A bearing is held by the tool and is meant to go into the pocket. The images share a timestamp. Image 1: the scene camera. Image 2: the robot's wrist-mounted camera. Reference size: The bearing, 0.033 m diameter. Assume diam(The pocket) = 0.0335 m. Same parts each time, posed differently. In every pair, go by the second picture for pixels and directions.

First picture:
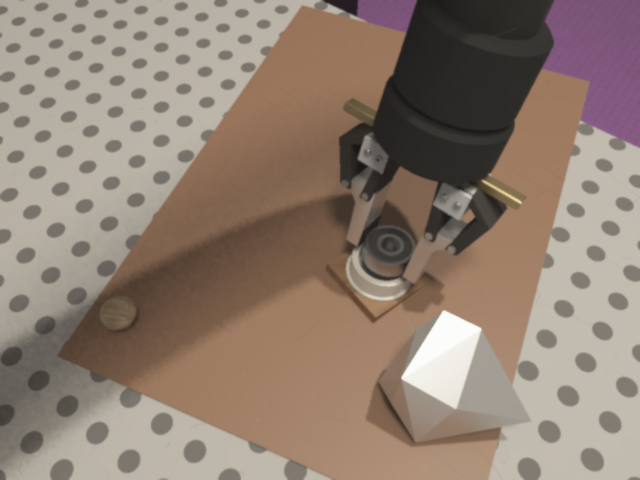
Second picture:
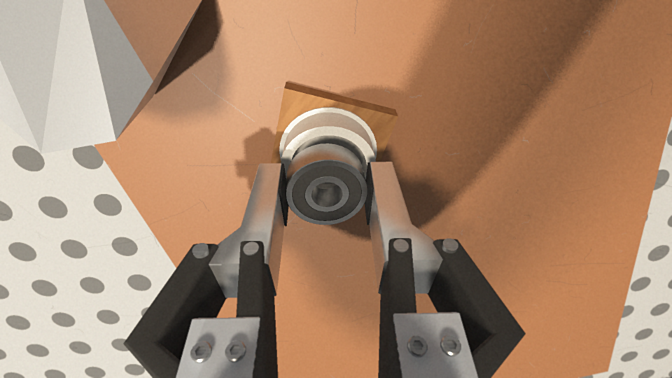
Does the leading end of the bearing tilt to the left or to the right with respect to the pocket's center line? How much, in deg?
3.2 deg left
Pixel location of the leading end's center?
(325, 177)
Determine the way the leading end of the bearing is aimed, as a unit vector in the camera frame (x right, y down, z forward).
[-0.08, -0.60, 0.80]
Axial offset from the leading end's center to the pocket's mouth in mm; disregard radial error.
3.9 mm

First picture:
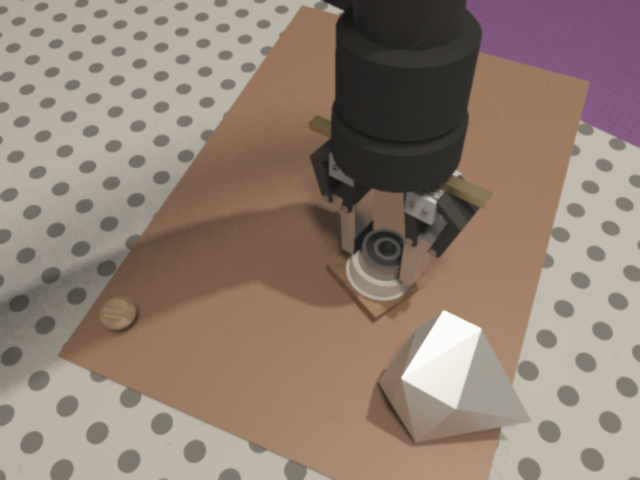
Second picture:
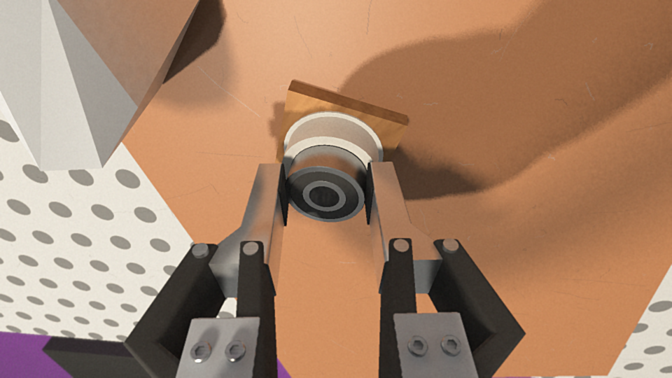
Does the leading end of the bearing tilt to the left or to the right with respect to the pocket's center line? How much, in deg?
1.0 deg right
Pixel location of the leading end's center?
(328, 176)
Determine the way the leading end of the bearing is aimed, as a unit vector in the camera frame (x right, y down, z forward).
[0.14, -0.71, 0.69]
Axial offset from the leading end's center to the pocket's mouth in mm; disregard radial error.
0.5 mm

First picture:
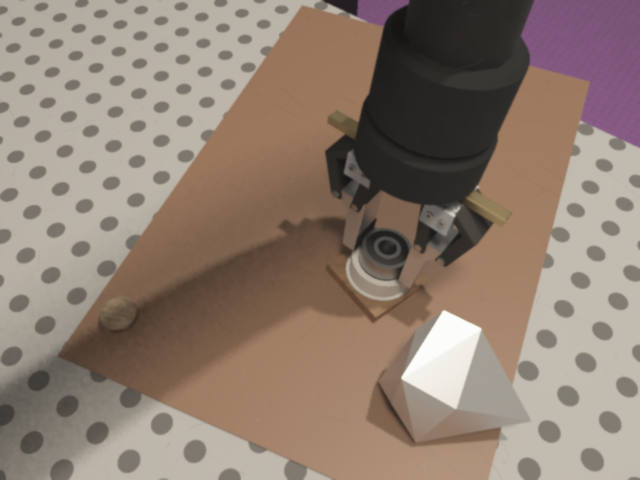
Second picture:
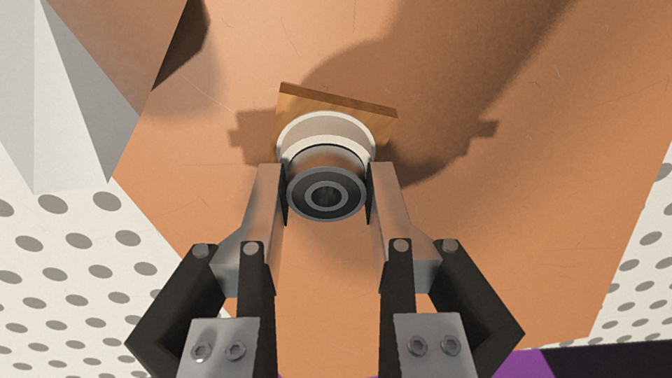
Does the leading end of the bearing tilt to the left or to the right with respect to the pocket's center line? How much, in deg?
0.0 deg
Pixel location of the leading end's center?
(326, 176)
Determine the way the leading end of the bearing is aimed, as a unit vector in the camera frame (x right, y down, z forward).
[-0.03, -0.72, 0.70]
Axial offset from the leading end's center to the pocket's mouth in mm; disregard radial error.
1.3 mm

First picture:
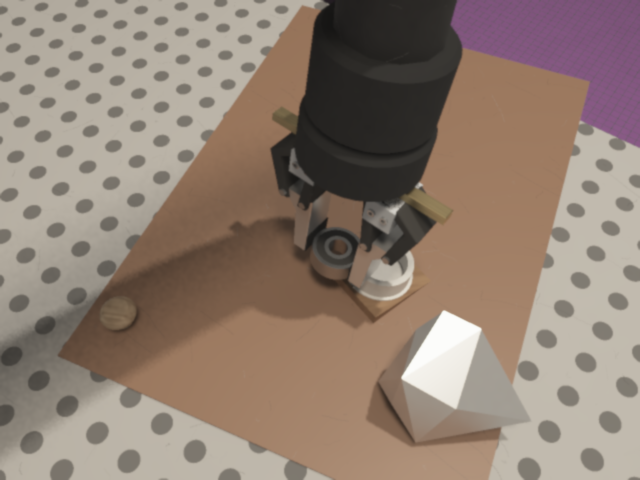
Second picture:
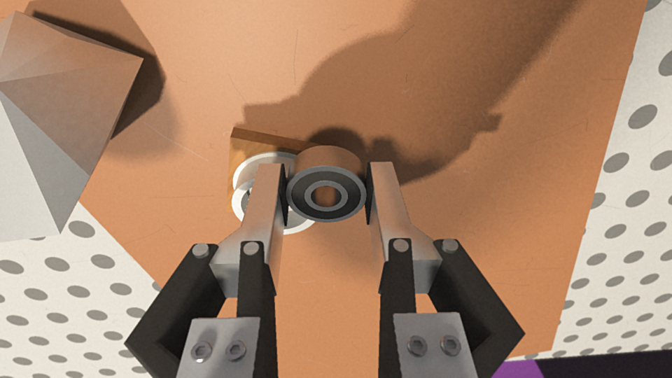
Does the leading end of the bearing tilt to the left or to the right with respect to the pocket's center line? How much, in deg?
1.6 deg right
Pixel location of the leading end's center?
(326, 176)
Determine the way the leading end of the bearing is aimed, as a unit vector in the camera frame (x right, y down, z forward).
[0.00, -0.71, 0.71]
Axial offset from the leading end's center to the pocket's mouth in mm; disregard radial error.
1.4 mm

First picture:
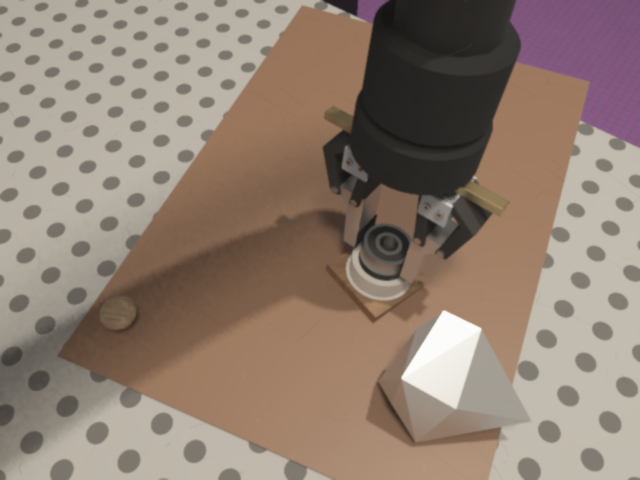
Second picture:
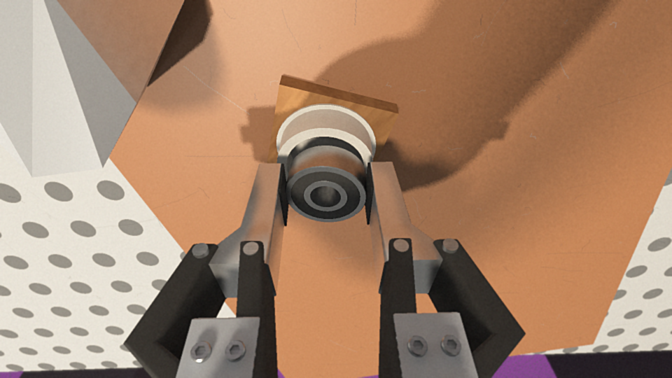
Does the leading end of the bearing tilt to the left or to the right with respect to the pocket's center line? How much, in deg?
2.8 deg right
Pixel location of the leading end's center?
(327, 176)
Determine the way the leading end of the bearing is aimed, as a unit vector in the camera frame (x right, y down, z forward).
[0.06, -0.71, 0.70]
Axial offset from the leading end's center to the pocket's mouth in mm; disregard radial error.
3.1 mm

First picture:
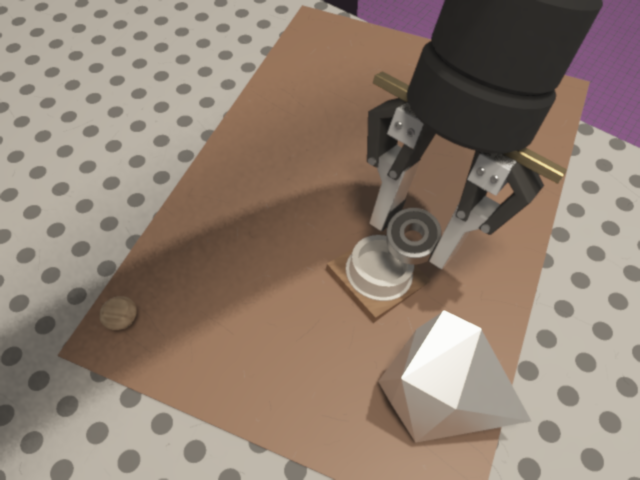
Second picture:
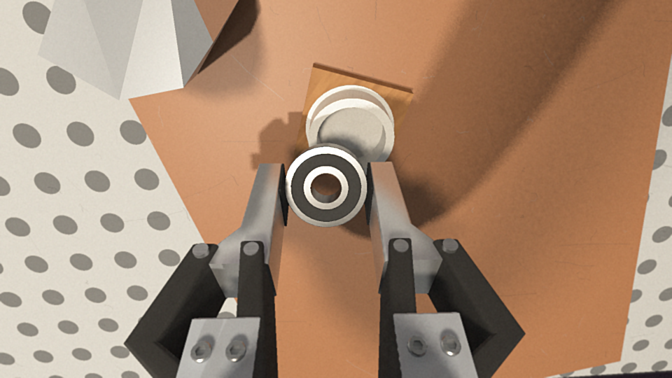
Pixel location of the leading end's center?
(326, 181)
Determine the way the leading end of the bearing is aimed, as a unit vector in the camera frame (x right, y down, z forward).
[0.00, -0.24, 0.97]
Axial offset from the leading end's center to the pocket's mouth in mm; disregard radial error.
25.0 mm
